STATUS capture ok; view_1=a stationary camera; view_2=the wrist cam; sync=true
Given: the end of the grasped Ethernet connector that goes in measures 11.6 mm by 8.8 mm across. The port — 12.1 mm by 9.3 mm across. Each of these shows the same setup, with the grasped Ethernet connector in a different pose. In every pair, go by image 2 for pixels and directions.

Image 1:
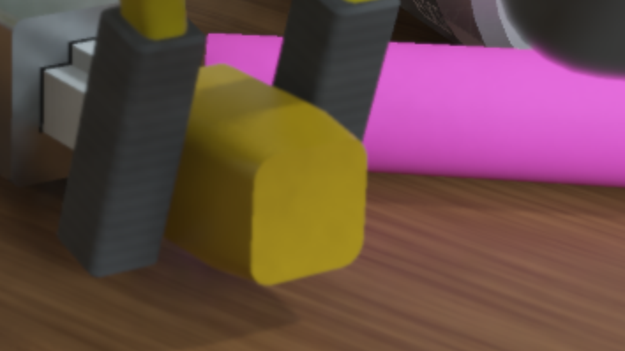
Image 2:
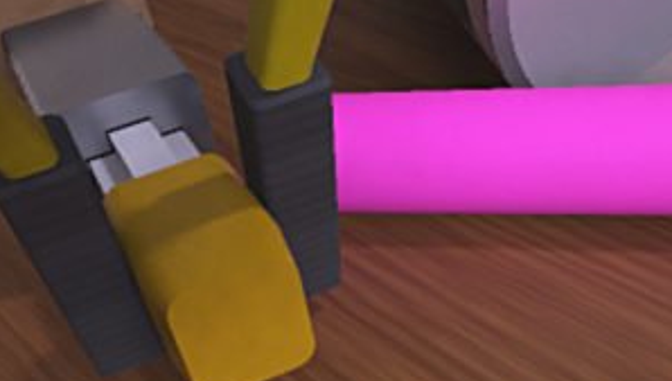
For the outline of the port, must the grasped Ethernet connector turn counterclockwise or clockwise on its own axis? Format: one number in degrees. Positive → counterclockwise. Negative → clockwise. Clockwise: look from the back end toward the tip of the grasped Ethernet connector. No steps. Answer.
0.0
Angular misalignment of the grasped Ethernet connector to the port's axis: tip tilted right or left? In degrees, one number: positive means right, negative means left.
-0.2
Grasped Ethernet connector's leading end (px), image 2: (145, 172)

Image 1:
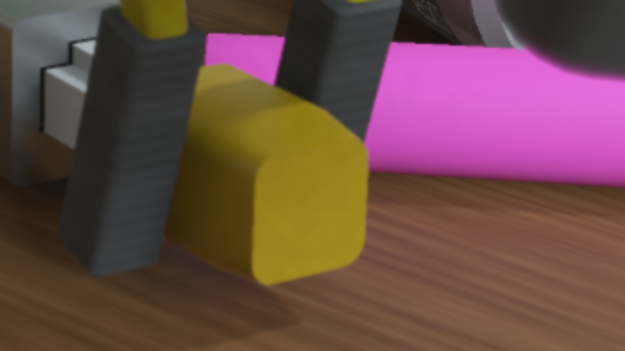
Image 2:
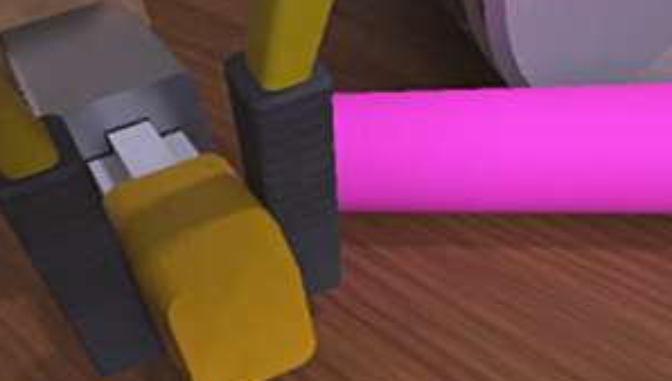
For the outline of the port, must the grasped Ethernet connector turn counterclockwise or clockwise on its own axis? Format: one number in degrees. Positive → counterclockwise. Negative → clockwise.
0.0
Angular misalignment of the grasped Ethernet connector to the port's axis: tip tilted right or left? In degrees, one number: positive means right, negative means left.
-0.2
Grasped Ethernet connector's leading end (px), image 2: (144, 172)
